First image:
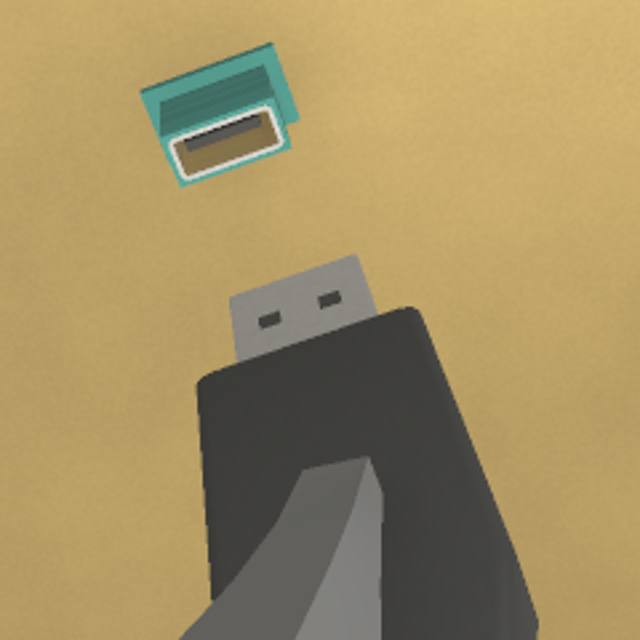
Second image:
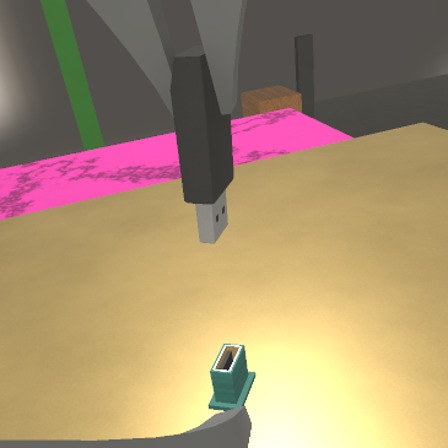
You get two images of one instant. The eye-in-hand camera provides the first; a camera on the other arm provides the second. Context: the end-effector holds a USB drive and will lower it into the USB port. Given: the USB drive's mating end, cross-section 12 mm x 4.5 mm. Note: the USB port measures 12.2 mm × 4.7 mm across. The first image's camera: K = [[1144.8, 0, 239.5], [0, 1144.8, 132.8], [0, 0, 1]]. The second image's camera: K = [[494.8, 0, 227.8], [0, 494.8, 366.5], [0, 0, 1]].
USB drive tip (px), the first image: [299, 293]
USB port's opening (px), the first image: [226, 143]
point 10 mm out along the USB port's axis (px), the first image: [230, 175]
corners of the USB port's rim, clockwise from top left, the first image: [172, 143], [267, 109], [279, 143], [186, 176]
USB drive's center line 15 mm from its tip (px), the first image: [324, 400]
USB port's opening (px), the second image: [227, 357]
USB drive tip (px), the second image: [214, 233]
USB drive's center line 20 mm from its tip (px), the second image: [207, 158]
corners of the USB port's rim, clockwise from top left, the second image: [226, 345], [239, 347], [228, 370], [214, 369]
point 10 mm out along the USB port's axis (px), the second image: [223, 332]
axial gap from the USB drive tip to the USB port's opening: 40.3 mm
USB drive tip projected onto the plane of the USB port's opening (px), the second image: [232, 349]
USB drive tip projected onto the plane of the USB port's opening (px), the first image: [262, 131]

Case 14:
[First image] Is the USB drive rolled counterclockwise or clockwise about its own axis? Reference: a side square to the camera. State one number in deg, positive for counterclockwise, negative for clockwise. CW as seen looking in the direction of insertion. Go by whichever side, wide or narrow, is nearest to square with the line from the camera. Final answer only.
7.3

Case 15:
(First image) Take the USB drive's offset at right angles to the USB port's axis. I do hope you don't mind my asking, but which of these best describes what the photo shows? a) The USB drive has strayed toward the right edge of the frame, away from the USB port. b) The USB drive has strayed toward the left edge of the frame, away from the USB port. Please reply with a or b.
a

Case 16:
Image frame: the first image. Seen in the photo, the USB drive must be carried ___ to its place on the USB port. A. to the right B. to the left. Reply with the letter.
B

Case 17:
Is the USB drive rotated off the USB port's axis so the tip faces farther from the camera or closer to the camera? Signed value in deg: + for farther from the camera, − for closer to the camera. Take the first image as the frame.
-3.9

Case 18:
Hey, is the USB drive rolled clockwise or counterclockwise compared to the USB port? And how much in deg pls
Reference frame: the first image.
0.0°

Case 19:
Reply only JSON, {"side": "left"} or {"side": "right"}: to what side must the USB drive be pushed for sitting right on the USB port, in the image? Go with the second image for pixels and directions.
{"side": "left"}

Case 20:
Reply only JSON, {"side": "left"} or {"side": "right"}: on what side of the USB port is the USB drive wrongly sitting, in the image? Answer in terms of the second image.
{"side": "right"}
